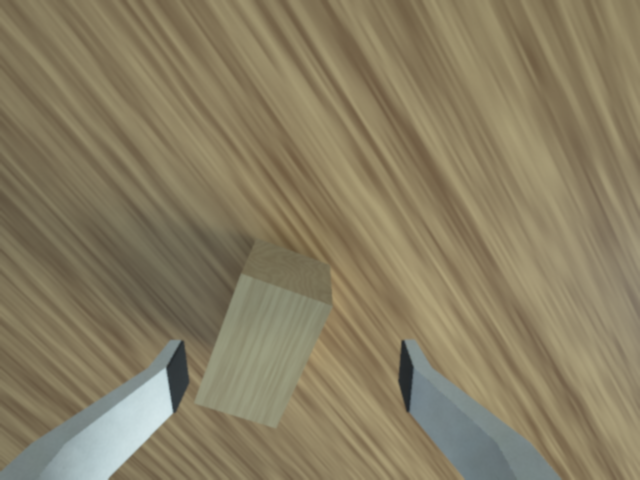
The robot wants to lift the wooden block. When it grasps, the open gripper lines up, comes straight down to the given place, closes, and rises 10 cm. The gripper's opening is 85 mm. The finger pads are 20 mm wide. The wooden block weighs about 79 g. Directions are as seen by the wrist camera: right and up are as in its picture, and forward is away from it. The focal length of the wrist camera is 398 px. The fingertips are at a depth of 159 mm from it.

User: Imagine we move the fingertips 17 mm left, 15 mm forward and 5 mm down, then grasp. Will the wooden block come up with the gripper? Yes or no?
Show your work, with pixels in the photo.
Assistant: Open fingertips: (160, 361) and (354, 361)
Their height above the table: 49 mm
Way in: clear.
Between the pads: nothing. They close 4 mm short of it.
Answer: No

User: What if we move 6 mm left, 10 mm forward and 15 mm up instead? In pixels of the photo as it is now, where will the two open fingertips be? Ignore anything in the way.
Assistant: (181, 318) and (380, 317)

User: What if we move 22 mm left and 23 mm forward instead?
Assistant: (157, 345) and (342, 345)

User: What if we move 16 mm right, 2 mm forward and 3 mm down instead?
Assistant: (228, 367) and (437, 367)

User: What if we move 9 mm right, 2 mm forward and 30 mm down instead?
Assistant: (211, 432) and (420, 432)

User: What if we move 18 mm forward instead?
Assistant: (200, 349) and (391, 348)

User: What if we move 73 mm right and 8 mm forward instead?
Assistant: (366, 355) and (568, 355)

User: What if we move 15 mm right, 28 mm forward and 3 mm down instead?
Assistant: (239, 349) and (420, 349)
